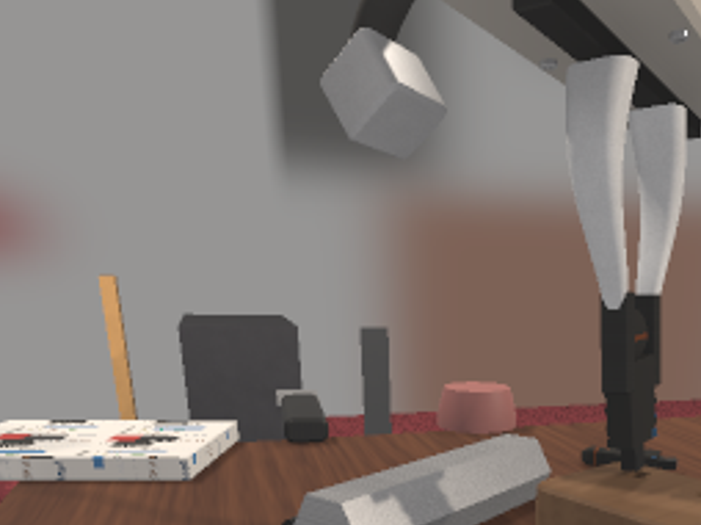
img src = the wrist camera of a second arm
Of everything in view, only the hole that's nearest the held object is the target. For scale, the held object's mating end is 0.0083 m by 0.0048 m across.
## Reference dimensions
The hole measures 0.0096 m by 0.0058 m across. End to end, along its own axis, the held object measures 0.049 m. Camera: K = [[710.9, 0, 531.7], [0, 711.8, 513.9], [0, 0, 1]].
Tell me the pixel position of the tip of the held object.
[634, 468]

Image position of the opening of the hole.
[636, 474]

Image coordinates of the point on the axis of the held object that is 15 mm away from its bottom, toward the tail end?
[631, 423]

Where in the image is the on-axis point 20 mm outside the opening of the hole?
[641, 412]

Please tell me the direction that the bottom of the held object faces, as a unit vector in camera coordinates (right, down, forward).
[0.09, 0.94, 0.34]

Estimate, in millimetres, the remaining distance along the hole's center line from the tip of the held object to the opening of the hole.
1.3 mm

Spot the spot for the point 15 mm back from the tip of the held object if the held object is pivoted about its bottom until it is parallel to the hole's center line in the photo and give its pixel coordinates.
[637, 422]

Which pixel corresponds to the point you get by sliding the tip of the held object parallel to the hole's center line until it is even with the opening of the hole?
[633, 472]

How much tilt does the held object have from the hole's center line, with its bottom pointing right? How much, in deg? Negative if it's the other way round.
6.8

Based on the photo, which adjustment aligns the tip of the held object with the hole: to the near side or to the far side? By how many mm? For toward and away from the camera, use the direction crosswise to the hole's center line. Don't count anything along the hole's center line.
Hard to tell from this view: probably between 14.0 mm to the near side and 1.0 mm to the far side. I'd look again from closer, or from another side.

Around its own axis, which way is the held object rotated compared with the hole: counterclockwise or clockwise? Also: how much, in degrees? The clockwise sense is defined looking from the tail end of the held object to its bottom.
Can't tell exactly from this view: probably between 2.0 degrees clockwise and 47.0 degrees counterclockwise. I'd look again from closer, or from another side.
